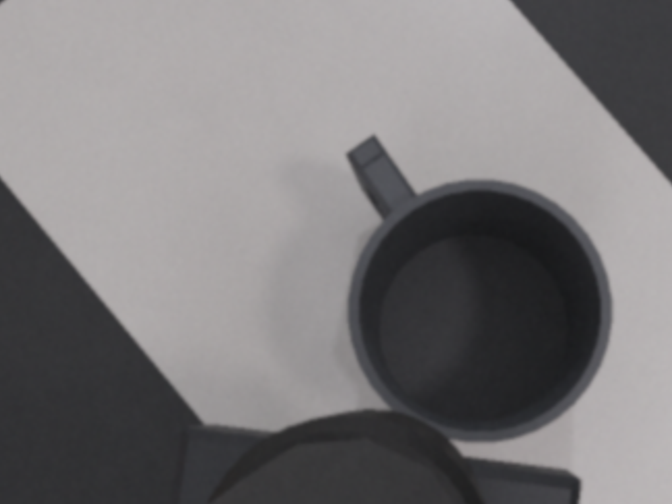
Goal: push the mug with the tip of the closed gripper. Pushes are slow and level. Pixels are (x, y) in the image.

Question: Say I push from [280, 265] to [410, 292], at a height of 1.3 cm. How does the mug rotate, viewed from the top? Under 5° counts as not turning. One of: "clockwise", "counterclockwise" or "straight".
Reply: straight
